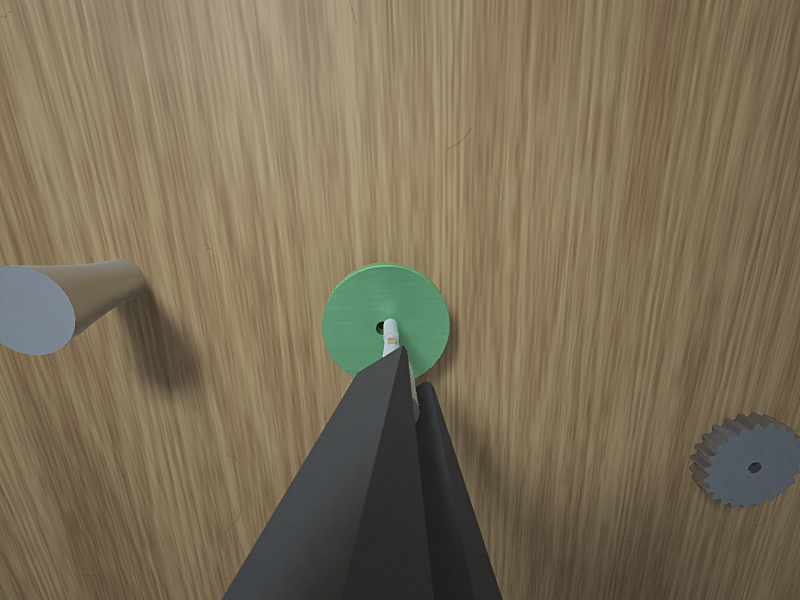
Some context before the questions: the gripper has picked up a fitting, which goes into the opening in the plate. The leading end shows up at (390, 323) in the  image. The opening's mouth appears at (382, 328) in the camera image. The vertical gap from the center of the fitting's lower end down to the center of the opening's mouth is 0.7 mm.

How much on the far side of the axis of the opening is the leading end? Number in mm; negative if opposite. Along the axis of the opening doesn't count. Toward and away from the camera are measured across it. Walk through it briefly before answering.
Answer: Leading end at (390, 323), opening at (382, 328)
Gap along the axis ≈ 0.7 mm
Pushed straight in, it lands at (390, 323)
Its miss has a component of 5.1 px towards the camera
Scale that way ≈ 2.3 px/mm
Offset = 5.1 / 2.3 = 2.2 mm
=> -2.2
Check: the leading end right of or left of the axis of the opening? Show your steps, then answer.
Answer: Leading end at (390, 323), opening at (382, 328)
Gap along the axis ≈ 0.7 mm
Pushed straight in, it lands at (390, 323)
Its miss has a component of 7.6 px right
Scale that way ≈ 2.45 px/mm
Offset = 7.6 / 2.45 = 3.1 mm
=> Right
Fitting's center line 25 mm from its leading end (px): (391, 349)
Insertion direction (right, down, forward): [-0.03, -0.26, 0.96]
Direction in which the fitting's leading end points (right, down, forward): [-0.03, -0.26, 0.96]
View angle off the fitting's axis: 21°
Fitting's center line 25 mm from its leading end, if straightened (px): (391, 349)
